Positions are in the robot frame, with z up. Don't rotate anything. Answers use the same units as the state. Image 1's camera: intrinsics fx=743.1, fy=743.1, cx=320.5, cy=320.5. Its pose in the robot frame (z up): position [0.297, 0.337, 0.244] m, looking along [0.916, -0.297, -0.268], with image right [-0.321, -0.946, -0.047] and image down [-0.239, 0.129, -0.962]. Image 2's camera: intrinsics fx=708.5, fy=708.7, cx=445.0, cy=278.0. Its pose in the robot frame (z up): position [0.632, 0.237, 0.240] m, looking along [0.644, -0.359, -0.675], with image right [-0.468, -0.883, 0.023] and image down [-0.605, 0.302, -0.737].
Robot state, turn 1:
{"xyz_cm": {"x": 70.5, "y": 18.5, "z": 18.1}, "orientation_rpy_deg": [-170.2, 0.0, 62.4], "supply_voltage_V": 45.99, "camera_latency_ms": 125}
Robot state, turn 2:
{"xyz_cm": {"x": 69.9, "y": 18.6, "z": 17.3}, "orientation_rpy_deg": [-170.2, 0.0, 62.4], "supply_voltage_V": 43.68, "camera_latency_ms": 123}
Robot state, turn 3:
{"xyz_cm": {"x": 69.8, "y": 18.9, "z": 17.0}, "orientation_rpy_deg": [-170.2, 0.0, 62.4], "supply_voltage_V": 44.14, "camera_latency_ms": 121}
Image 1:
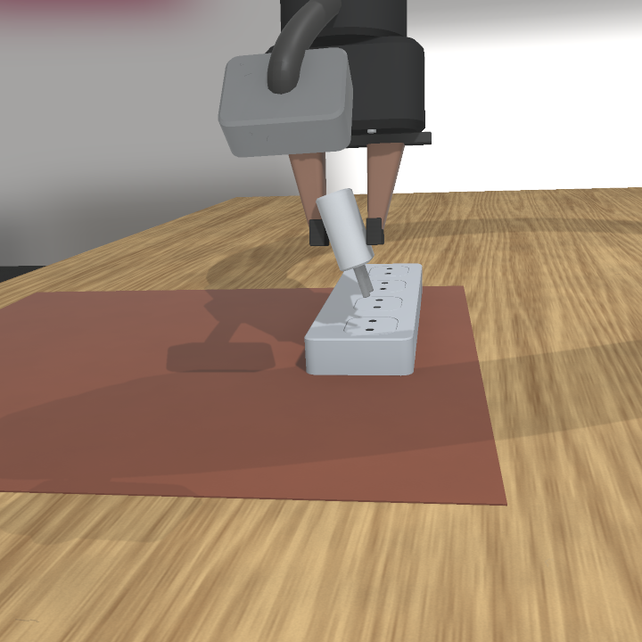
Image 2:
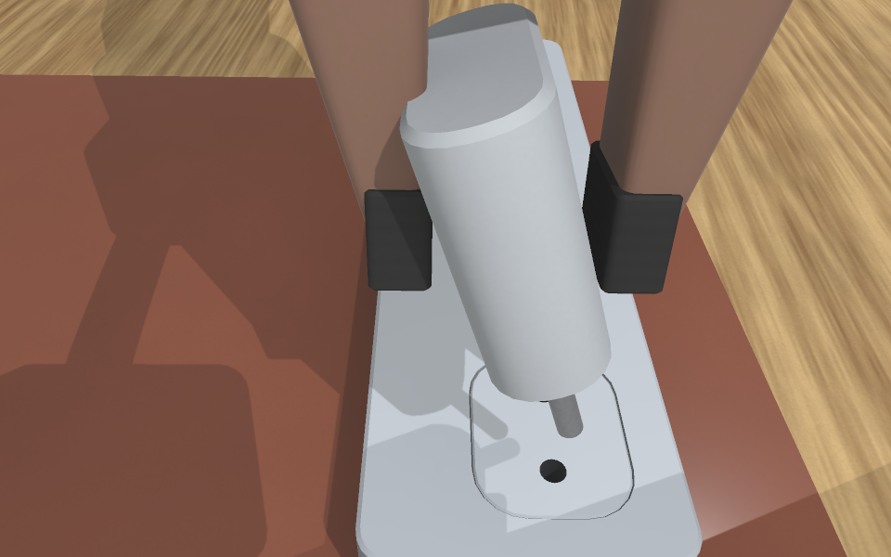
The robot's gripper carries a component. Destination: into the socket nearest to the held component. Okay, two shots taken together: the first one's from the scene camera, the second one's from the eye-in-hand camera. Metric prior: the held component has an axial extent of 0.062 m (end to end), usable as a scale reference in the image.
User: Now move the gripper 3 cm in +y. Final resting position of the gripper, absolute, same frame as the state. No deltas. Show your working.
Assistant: Now at {"x": 69.8, "y": 18.9, "z": 17.0}
Move by {"x": 0.0, "y": 3.0, "z": 0.0}
x: 69.8 + 0.0 = 69.8
y: 18.9 + 3.0 = 21.9
z: 17.0 + 0.0 = 17.0
Answer: {"x": 69.8, "y": 21.9, "z": 17.0}
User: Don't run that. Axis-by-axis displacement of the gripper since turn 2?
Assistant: {"x": -0.1, "y": 0.3, "z": -0.3}
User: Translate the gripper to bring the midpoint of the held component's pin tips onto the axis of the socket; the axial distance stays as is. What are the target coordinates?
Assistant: {"x": 70.3, "y": 18.6, "z": 17.0}
